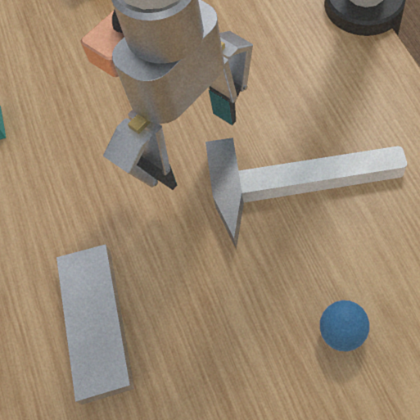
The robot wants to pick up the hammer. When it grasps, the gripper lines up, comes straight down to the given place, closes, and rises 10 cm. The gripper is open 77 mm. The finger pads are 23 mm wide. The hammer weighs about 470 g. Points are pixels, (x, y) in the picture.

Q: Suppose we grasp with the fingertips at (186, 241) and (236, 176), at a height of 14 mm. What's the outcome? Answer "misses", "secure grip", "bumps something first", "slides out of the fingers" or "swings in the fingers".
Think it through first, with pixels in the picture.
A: Way in: a finger hits the hammer at (238, 172).
Answer: bumps something first
